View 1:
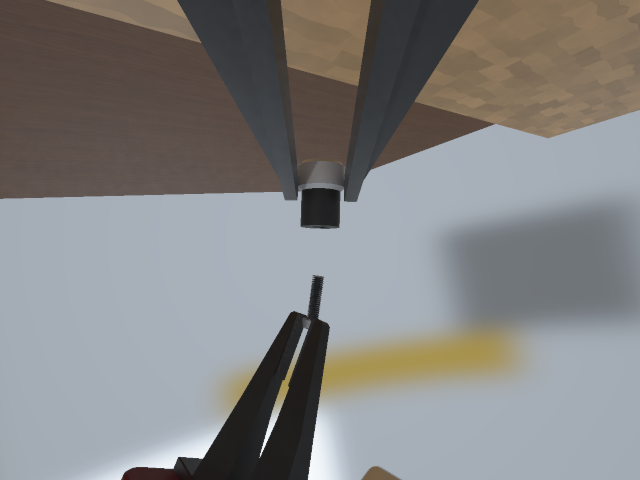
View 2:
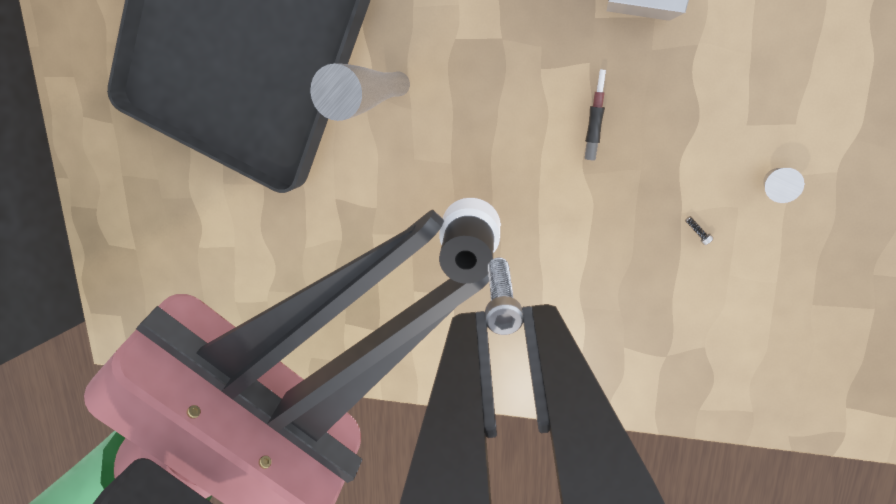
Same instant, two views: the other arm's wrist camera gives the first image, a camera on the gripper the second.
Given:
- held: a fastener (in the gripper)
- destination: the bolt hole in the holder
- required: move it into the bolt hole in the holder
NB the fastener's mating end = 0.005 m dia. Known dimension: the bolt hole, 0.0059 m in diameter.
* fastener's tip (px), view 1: [318, 275]
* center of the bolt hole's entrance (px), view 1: [320, 227]
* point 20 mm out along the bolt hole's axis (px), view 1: [318, 281]
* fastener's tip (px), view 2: [498, 265]
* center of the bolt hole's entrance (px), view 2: [465, 260]
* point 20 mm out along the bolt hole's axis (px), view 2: [460, 299]
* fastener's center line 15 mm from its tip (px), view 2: [502, 304]
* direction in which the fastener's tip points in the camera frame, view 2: [0.01, -0.52, 0.85]
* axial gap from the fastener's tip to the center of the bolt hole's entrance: 19 mm
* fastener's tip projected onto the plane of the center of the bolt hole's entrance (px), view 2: [499, 231]
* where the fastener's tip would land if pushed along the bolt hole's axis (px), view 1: [319, 229]
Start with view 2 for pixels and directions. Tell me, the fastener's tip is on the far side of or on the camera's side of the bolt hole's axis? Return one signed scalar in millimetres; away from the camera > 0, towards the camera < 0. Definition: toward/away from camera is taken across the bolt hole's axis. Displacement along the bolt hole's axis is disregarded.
-9
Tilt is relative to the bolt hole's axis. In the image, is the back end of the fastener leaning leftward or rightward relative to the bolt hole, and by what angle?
Rightward, 5°
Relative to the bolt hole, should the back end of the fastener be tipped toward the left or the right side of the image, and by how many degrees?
Toward the left side, 5 degrees
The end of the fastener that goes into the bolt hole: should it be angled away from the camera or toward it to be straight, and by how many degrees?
Away from the camera, 4°
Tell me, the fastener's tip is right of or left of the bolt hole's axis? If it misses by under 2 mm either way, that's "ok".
right
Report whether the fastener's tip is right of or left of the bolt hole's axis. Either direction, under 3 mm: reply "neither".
right
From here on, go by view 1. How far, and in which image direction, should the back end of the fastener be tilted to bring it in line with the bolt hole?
6° to the right
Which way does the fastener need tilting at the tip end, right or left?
Left
